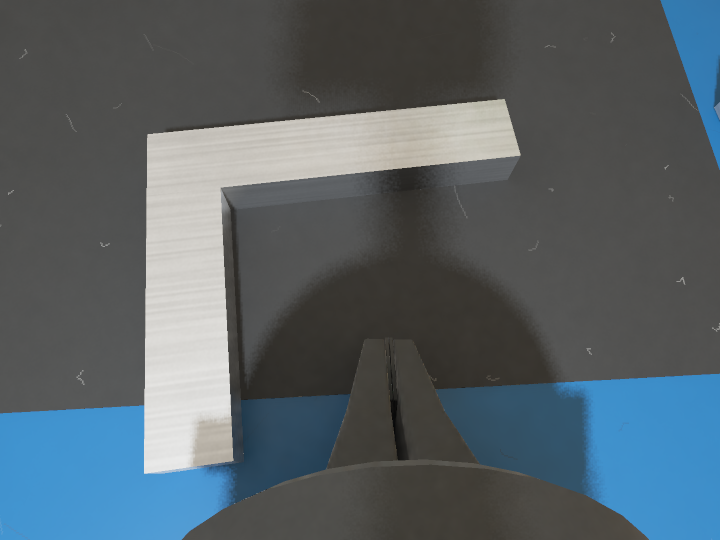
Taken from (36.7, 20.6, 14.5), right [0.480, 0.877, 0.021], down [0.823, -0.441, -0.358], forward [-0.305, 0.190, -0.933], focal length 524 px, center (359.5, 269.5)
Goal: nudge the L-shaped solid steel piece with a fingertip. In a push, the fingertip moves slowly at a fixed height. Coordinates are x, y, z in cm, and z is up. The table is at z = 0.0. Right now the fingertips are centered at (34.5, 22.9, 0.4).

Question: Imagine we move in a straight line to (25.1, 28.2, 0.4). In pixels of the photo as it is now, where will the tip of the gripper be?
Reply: (384, 43)

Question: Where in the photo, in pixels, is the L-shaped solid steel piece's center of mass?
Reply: (281, 219)

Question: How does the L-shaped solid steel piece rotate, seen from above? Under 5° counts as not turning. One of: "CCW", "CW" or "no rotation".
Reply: CCW

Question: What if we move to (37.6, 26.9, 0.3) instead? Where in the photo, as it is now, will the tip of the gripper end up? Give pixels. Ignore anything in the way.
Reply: (571, 382)

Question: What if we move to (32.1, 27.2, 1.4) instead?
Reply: (476, 199)
